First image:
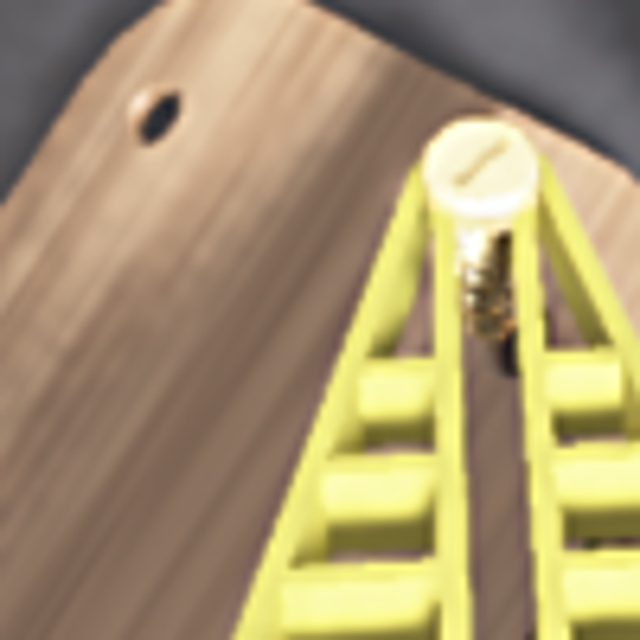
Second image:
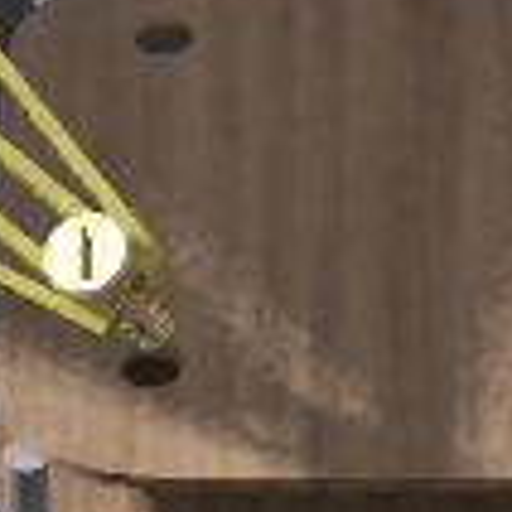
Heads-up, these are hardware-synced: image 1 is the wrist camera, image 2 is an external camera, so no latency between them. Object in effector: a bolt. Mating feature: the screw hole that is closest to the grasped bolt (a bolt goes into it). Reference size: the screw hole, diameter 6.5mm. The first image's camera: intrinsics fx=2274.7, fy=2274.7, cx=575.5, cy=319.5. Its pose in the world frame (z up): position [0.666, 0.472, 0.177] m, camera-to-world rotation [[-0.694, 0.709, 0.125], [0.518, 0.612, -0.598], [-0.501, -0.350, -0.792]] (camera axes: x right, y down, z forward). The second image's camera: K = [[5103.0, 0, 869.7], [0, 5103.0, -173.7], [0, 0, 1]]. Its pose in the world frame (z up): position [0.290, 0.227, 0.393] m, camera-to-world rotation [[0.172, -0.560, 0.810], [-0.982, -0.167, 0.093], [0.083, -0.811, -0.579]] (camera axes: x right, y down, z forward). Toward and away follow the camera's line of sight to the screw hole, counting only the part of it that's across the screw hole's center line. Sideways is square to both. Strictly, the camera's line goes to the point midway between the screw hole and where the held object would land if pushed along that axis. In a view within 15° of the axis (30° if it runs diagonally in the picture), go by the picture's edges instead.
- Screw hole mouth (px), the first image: (517, 338)
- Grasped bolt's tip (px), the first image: (488, 318)
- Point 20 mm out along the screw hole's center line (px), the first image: (393, 256)
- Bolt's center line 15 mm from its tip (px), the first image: (483, 219)
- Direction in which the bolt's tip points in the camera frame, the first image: [0.00, 0.55, 0.83]
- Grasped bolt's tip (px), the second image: (150, 329)
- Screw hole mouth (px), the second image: (151, 363)
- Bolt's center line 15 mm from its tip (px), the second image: (108, 280)
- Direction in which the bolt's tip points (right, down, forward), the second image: [0.17, 0.44, 0.88]
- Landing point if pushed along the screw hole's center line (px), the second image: (150, 363)
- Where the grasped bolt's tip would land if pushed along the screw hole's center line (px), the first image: (517, 338)

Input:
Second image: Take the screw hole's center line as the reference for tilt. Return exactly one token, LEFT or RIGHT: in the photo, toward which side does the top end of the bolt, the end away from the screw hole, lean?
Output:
LEFT

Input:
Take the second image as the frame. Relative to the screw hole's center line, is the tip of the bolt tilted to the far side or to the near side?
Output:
Far side

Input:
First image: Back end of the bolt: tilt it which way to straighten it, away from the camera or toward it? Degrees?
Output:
Away from the camera, 18°

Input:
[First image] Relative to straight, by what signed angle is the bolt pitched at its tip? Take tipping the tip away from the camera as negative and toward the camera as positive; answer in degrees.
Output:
-18°
